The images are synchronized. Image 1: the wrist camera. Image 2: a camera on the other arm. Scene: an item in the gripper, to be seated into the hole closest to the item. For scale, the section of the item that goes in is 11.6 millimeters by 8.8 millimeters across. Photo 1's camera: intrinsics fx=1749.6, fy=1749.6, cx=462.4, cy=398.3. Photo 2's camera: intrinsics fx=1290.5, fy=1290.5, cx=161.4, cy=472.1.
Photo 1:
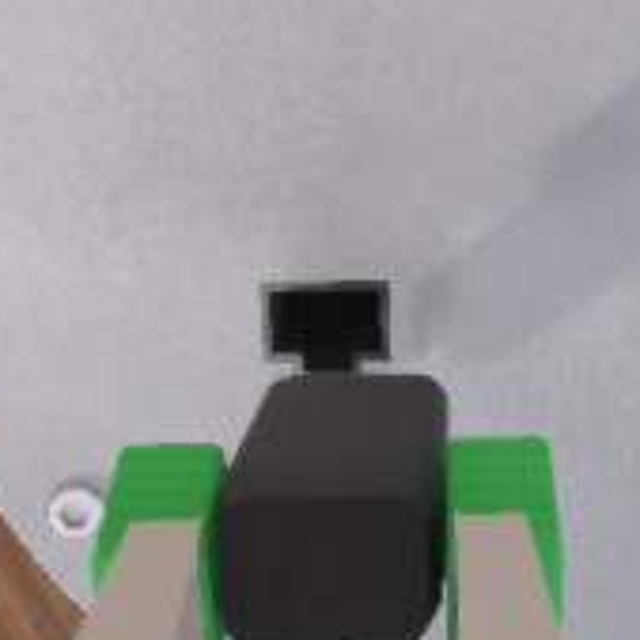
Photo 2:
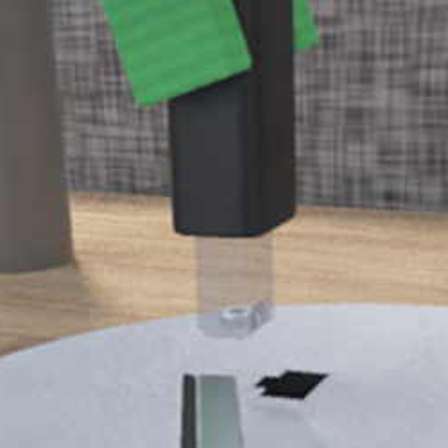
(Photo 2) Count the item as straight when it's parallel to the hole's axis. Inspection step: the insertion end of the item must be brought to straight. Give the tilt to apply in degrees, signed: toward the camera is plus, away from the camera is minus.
-2°
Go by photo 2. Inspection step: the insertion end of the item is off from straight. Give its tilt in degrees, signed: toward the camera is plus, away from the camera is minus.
2°
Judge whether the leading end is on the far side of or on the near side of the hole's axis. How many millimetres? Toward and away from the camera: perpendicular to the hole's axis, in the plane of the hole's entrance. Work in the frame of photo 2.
1.8 mm to the near side
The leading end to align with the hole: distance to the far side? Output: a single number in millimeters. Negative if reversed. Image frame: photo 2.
1.8
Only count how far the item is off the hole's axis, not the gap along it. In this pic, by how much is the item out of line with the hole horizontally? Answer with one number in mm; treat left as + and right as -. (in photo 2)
+7.9 mm
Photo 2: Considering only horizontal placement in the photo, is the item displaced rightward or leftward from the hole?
It's displaced leftward.
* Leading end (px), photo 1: x=367, y=403
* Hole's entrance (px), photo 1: x=325, y=321
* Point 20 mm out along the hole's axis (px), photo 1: x=314, y=363
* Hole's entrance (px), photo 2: x=294, y=385
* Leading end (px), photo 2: x=239, y=328
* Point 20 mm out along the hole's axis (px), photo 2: x=291, y=254
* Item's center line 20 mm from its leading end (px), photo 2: x=234, y=190
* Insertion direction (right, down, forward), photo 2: [0.06, 0.92, 0.40]
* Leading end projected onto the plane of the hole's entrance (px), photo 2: x=241, y=391
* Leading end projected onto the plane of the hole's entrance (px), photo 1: x=370, y=381
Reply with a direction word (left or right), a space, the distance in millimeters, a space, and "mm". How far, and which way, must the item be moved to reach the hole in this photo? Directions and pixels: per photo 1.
left 4.7 mm
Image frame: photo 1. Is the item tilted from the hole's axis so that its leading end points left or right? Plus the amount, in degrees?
2° right
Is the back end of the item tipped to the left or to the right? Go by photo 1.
left
